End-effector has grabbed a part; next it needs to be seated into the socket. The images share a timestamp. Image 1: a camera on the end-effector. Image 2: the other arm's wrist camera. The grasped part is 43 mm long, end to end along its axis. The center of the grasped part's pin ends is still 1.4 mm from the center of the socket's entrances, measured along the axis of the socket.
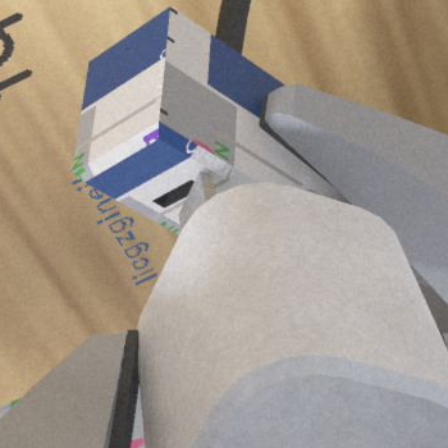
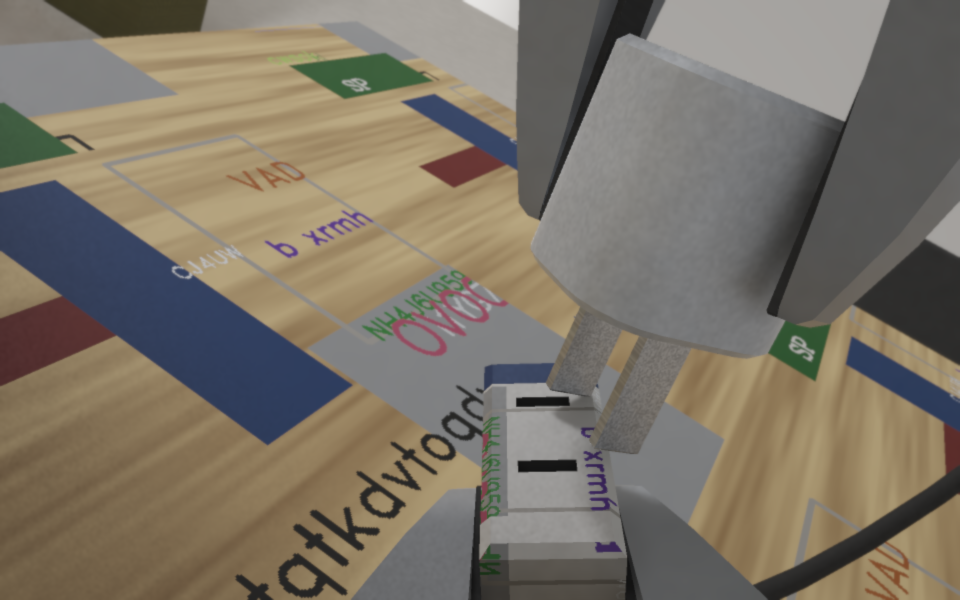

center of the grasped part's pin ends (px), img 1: (244, 208)
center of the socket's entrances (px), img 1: (215, 216)
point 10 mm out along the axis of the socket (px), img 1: (211, 289)
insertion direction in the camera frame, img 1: [0.07, -0.77, 0.63]
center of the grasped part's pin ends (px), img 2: (588, 419)
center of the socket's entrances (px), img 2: (544, 432)
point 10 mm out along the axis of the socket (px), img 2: (544, 364)
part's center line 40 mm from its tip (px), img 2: (735, 112)
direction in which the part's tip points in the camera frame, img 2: [-0.36, 0.88, 0.32]
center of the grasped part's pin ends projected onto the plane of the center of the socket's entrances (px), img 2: (588, 428)
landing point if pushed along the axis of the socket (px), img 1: (244, 198)

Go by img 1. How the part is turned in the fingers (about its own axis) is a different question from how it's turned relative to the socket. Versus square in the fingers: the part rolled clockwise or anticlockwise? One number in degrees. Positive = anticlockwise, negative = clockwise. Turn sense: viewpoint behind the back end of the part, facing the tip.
-25

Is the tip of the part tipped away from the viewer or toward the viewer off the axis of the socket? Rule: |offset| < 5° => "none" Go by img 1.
away

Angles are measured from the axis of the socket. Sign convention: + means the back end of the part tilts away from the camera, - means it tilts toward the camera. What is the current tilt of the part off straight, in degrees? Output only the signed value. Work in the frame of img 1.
-23

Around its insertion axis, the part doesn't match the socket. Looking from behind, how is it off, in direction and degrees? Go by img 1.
Counter-clockwise by 20°

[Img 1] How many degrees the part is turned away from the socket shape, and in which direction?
20° counterclockwise

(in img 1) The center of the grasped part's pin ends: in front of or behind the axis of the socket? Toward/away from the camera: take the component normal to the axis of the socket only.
in front

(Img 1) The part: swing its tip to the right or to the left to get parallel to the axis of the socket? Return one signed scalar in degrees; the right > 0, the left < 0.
+9

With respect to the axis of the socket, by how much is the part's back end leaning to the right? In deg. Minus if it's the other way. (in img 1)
+9

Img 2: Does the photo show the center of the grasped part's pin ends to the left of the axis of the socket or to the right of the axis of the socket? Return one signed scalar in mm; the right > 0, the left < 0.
+5.3

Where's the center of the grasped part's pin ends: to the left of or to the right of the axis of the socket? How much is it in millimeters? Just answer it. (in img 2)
right, 5.3 mm
